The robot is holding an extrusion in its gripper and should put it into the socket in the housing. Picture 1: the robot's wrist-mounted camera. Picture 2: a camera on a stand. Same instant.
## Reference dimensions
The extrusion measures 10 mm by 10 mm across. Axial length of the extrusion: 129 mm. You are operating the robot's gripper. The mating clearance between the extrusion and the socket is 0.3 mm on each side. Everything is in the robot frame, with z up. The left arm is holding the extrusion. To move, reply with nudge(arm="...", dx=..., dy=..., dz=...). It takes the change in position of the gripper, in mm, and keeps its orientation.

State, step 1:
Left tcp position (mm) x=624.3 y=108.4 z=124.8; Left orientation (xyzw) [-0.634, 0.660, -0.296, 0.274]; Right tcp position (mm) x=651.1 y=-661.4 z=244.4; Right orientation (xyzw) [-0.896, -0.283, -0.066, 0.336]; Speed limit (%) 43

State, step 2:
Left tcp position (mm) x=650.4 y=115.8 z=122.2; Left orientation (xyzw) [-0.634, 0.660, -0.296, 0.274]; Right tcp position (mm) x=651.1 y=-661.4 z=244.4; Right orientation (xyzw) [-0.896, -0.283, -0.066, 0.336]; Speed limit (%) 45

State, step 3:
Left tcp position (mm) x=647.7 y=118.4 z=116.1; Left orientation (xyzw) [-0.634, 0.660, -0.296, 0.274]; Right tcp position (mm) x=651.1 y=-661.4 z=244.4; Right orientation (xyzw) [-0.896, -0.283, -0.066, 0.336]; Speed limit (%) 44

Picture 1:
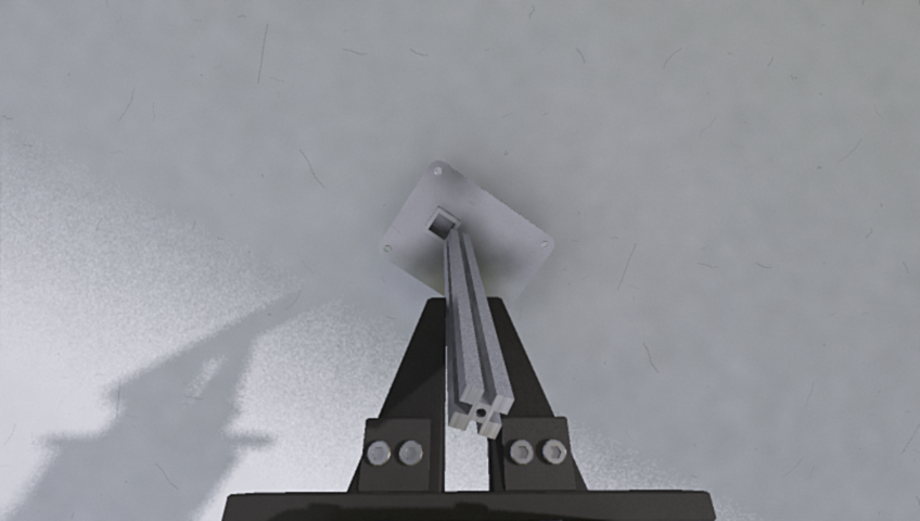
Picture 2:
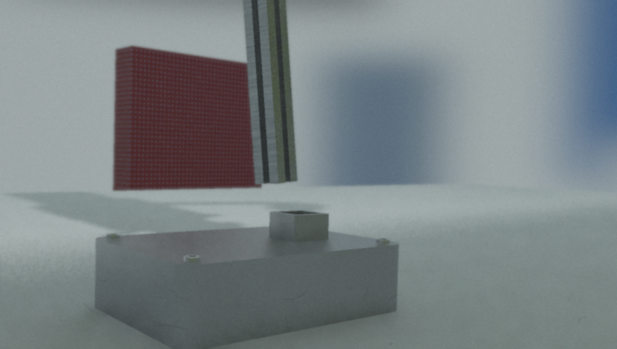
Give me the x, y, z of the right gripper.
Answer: x=651.1 y=-661.4 z=244.4

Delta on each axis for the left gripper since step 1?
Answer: x=23.4 y=10.0 z=-8.7
